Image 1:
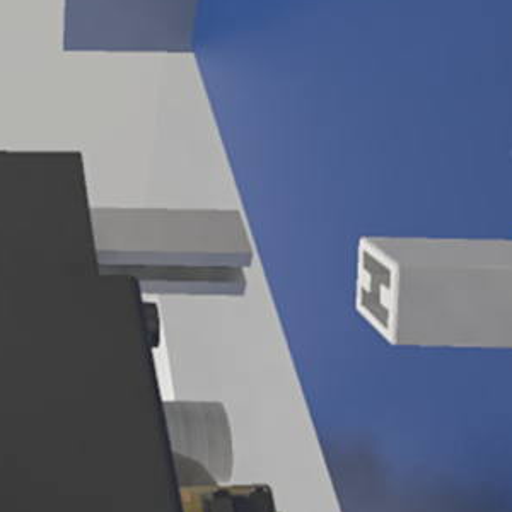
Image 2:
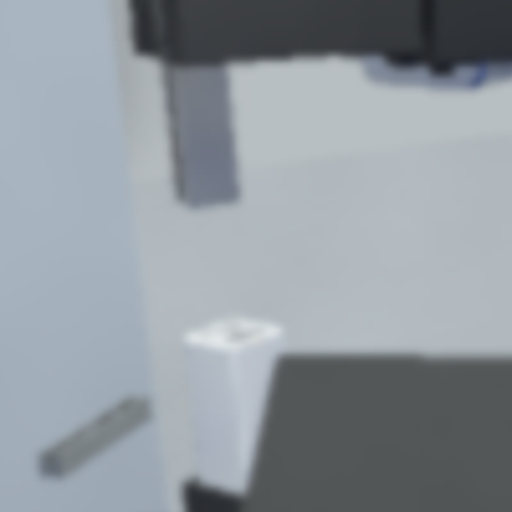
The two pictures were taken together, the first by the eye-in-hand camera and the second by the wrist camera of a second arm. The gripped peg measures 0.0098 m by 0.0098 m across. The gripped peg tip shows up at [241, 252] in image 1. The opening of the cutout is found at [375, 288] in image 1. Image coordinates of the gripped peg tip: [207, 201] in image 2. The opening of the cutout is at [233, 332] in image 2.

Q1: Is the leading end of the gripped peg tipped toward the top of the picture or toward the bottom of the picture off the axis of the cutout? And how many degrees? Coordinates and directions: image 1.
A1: up, 0.2°

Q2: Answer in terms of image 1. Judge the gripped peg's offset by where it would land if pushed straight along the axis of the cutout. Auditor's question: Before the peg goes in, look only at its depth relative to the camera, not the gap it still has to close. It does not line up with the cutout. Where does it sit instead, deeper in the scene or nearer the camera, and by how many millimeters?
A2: Nearer the camera, 6 mm

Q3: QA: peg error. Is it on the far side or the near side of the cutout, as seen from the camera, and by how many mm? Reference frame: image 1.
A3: Near side, 6 mm

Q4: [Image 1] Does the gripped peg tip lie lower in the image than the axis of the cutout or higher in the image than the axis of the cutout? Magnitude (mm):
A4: higher, 5 mm

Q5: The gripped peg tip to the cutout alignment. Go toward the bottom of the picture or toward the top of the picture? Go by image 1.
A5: down

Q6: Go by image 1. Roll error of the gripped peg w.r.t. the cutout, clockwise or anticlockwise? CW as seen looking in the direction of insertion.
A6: clockwise

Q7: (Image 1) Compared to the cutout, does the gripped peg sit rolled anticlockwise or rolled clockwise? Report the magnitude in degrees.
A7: clockwise, 25.8°

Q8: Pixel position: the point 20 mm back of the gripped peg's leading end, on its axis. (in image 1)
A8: [121, 250]

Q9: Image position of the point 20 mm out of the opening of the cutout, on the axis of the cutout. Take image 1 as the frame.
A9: [257, 285]

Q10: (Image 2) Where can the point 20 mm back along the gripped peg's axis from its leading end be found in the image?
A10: [196, 95]

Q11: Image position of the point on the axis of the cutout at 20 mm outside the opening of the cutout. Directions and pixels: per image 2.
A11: [223, 229]

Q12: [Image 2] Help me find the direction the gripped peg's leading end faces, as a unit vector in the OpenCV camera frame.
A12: [0.05, 0.95, 0.31]

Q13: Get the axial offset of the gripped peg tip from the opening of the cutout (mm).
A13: 24 mm

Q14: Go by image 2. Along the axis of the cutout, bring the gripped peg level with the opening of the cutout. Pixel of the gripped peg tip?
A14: [219, 322]

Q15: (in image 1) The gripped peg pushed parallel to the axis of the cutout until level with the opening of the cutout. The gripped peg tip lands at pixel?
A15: [387, 255]
